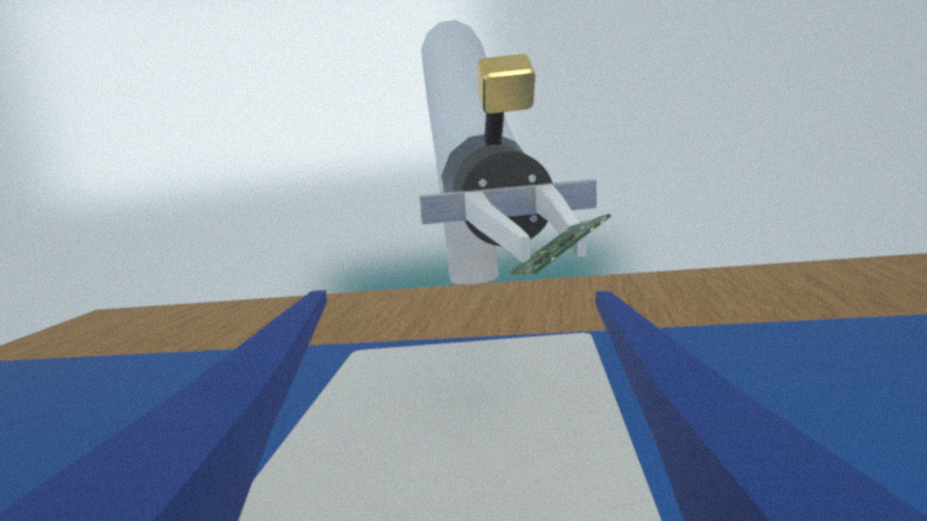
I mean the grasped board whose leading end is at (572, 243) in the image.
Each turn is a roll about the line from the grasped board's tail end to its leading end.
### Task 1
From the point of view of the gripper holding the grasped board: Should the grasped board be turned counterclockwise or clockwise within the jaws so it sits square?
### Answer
Counterclockwise

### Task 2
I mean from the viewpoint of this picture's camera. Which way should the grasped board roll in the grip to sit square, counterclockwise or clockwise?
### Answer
Clockwise
